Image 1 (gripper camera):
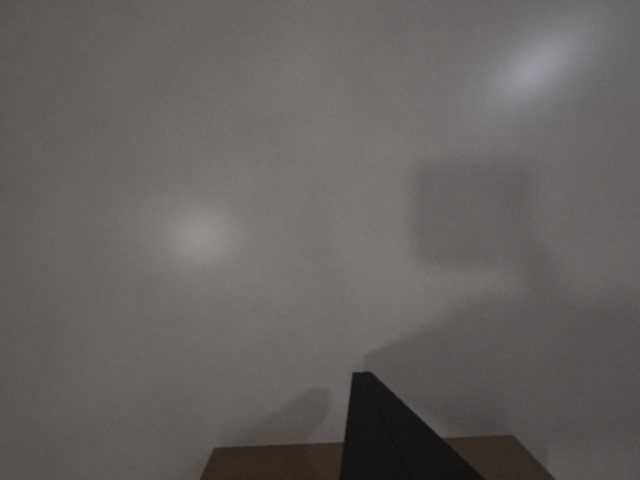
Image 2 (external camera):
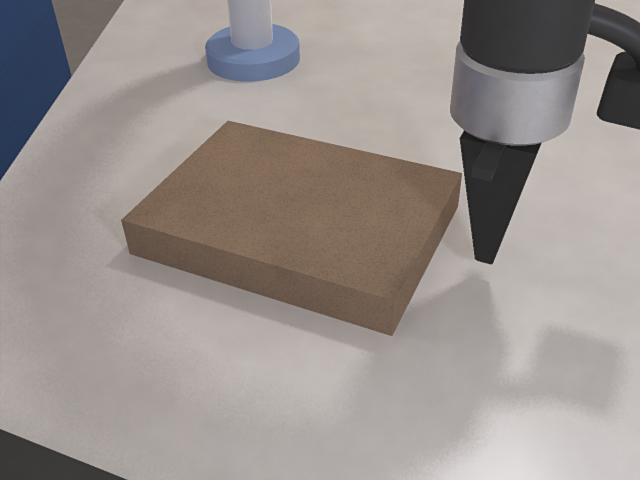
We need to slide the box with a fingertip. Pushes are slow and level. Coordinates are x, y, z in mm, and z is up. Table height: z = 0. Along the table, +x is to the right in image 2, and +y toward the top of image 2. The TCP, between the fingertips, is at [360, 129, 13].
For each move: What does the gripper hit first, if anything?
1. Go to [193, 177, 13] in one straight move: The box
